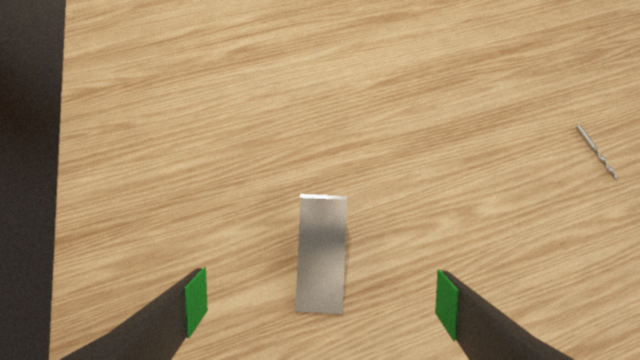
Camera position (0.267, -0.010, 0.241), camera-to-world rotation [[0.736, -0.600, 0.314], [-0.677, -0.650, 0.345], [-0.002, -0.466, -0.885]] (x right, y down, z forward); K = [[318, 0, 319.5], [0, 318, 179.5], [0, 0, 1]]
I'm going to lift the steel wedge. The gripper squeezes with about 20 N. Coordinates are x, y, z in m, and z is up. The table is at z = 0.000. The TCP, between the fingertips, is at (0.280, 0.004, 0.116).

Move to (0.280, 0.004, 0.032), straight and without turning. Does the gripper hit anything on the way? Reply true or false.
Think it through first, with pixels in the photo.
Path of the gripper's tip: (321, 290) to (321, 312)
Height above the table: 0.116 m to 0.032 m
Nothing is in the way.
Answer: false
